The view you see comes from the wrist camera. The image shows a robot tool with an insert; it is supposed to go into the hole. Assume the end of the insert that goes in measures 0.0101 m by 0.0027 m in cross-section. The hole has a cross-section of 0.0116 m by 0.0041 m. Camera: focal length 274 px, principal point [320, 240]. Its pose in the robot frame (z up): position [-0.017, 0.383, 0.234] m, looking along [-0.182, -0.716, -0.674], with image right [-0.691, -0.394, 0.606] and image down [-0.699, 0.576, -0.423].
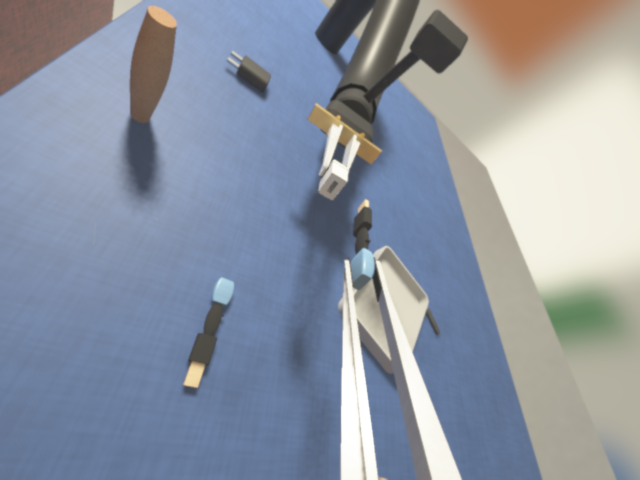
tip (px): [363, 204]
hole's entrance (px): [332, 187]
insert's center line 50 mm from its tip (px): [362, 241]
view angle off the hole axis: 30°
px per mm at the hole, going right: 1.3
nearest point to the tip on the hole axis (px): [332, 187]
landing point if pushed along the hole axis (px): [363, 204]
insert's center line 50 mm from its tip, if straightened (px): [365, 245]
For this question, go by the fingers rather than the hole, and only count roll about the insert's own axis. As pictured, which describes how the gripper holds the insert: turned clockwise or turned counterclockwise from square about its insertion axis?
It's held turned clockwise from square.
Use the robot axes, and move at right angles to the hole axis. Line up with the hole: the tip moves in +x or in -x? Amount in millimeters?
+x, 28 mm
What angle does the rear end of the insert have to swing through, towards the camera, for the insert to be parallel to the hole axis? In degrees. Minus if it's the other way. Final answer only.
-4
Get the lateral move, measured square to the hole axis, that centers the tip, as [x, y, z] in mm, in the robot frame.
[27.7, 8.6, -4.8]
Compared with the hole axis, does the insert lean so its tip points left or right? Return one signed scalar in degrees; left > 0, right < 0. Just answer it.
-3
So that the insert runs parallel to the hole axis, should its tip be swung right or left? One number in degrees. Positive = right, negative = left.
-3
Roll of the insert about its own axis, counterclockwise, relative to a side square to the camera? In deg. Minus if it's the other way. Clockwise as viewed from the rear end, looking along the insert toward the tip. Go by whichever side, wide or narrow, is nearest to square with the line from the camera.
-34
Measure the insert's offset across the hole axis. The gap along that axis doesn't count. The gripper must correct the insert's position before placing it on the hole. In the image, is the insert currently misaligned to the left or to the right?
To the right
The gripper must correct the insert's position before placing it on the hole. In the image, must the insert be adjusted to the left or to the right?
To the left
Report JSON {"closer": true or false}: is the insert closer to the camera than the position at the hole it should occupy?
{"closer": false}
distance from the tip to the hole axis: 29 mm
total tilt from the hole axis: 5°
